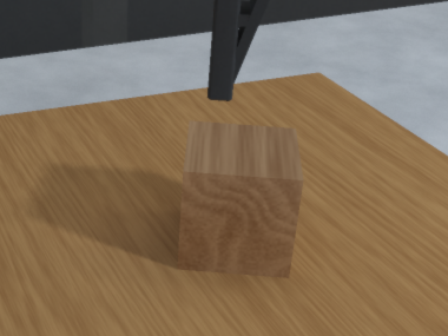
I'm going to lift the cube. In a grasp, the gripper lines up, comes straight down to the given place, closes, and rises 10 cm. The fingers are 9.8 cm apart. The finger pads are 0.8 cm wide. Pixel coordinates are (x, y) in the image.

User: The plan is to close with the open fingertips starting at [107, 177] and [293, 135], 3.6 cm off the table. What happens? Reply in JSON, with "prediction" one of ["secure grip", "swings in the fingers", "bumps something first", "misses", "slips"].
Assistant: {"prediction": "slips"}
